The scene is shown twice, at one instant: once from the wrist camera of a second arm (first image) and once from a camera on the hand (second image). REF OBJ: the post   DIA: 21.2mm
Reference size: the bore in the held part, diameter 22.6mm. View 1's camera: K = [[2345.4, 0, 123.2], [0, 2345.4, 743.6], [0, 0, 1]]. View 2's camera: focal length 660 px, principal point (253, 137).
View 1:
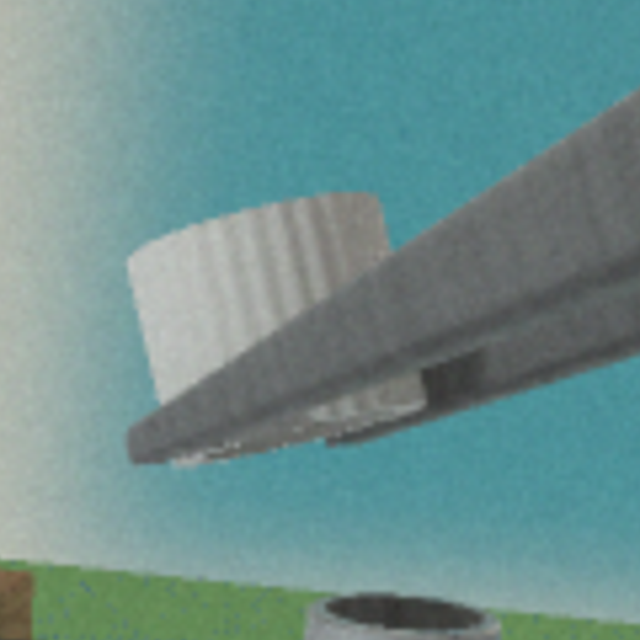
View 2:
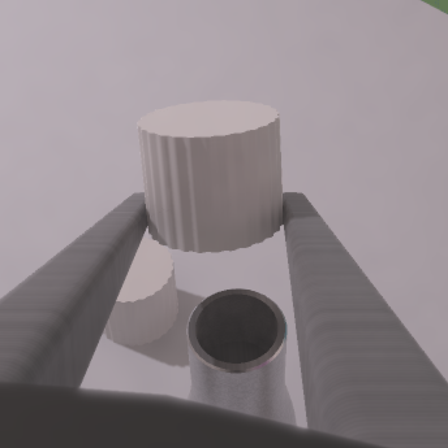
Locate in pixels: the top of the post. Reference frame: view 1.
(404, 612)
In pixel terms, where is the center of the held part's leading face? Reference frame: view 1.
(299, 435)
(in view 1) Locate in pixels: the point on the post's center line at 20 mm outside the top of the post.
(420, 429)
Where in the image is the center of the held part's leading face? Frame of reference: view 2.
(216, 222)
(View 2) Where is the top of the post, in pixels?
(236, 327)
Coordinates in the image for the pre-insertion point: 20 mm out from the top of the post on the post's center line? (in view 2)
(235, 262)
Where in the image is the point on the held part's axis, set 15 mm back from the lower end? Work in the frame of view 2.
(211, 154)
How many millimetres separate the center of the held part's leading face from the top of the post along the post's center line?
17.7 mm
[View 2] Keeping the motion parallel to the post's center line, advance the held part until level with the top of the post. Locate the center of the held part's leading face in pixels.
(218, 278)
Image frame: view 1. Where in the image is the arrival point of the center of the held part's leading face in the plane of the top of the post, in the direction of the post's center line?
(287, 594)
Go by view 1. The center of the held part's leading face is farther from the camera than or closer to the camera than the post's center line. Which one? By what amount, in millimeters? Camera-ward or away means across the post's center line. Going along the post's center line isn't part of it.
5.2 mm farther
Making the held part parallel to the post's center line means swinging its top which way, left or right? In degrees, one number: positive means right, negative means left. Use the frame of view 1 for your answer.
18
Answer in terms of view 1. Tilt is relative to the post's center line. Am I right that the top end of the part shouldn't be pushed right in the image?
No
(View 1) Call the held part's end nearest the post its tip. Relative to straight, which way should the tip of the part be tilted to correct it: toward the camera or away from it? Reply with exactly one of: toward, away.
away
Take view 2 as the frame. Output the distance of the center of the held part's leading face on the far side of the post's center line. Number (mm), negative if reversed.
13.4
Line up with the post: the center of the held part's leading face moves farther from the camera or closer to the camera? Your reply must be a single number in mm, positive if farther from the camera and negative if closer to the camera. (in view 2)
-13.4
